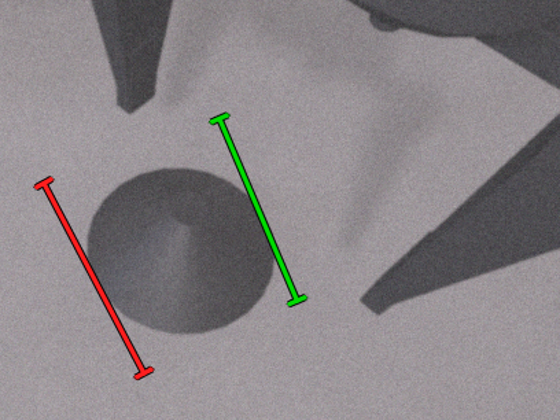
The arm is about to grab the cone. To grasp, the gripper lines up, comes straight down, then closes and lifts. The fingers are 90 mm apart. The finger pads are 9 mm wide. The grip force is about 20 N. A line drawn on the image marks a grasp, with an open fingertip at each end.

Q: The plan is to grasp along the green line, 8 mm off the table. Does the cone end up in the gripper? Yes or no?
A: No
